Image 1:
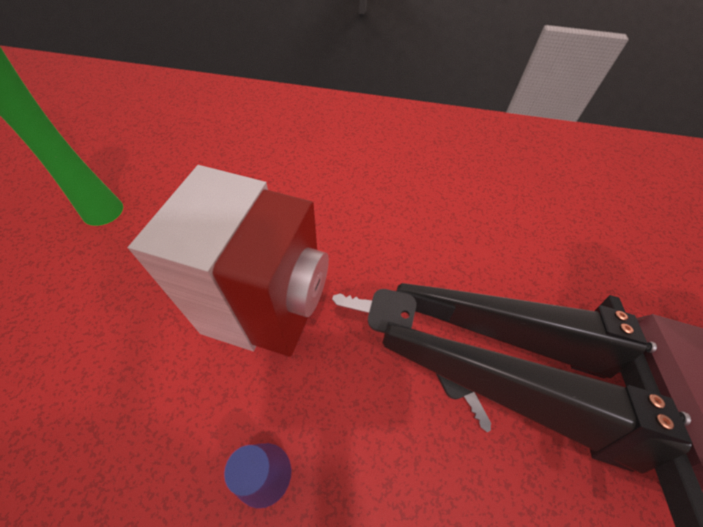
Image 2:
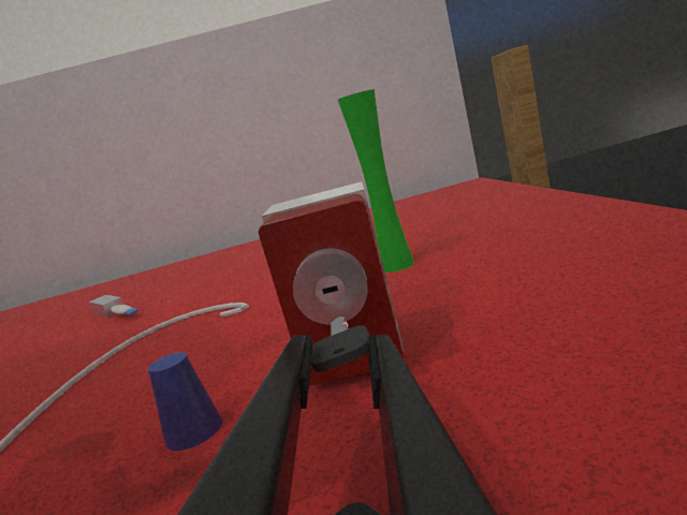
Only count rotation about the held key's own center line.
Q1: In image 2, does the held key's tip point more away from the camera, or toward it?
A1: away
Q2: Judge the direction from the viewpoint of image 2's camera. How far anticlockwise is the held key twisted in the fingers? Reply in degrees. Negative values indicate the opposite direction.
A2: 22
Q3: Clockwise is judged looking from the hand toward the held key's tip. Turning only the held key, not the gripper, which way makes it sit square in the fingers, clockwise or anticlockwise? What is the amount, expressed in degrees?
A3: clockwise, 22°
